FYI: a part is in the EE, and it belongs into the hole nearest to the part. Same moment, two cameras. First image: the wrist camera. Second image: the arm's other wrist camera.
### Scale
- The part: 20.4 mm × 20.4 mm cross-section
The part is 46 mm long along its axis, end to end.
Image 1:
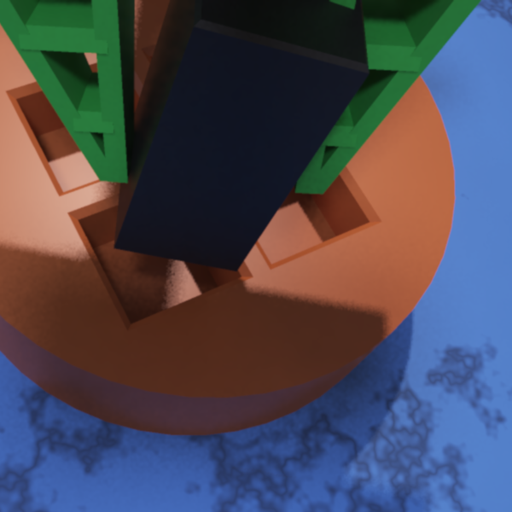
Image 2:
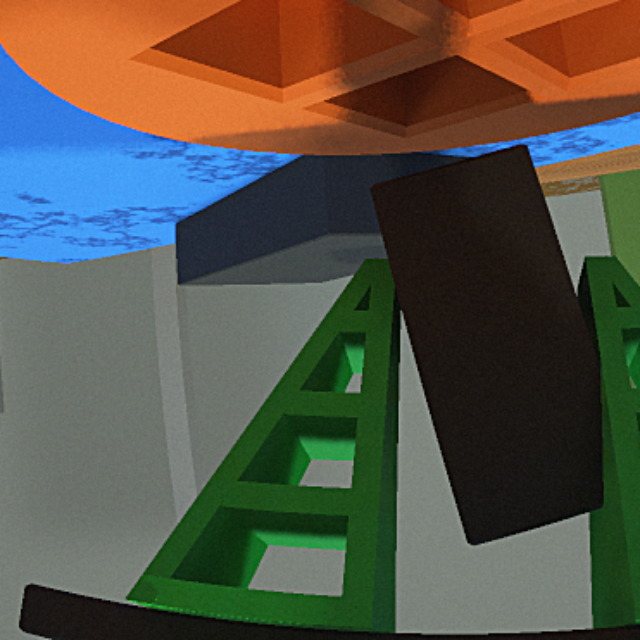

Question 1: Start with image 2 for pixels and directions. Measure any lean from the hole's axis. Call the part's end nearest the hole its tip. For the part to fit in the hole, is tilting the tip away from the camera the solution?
No

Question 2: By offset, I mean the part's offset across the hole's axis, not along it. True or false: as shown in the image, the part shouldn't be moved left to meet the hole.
False

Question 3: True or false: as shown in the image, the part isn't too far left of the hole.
True

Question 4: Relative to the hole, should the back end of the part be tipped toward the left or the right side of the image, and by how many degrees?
Toward the left side, 8.7 degrees
